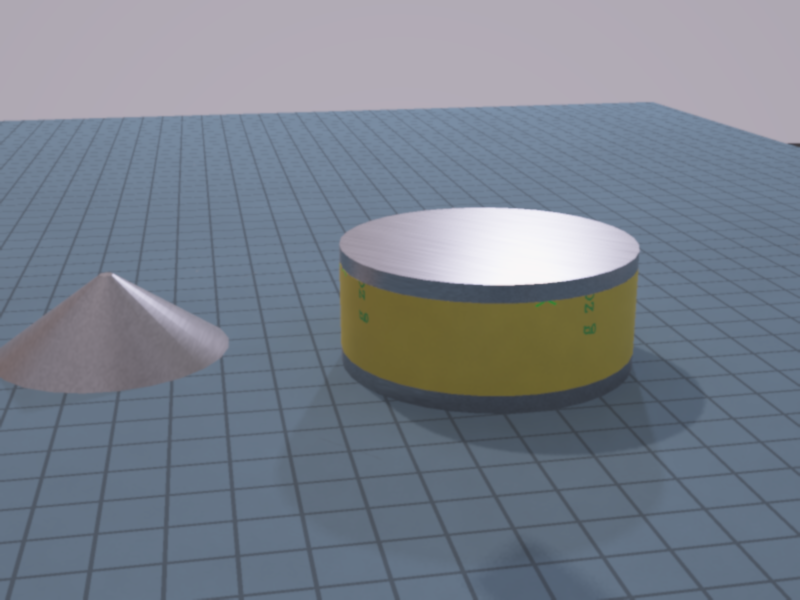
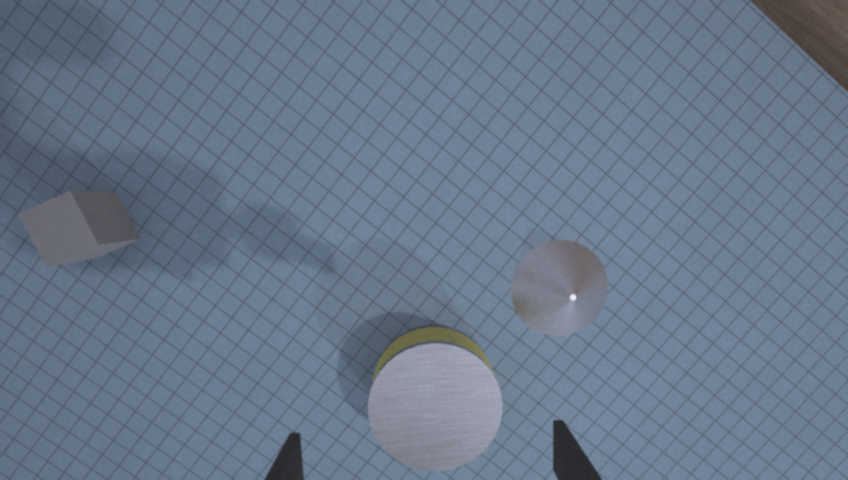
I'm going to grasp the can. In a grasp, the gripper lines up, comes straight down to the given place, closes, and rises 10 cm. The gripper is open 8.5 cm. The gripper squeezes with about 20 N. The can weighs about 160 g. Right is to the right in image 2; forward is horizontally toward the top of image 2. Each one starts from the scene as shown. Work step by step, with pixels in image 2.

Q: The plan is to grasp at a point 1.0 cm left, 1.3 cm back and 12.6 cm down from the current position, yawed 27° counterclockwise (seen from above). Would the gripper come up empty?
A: Open fingertips: (352, 375) and (462, 315)
Their height above the table: 1.4 cm
Way in: clear.
The fingers overlap it by 2.1 cm from their tips.
They meet a corner or a slope.
That's too steep for friction to hold.
Answer: Yes

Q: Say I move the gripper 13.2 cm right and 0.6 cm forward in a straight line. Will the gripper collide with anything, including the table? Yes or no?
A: Path of the gripper's tip: (428, 450) to (811, 428)
Height above the table: 14.0 cm to 14.0 cm
Nothing is in the way.
Answer: No
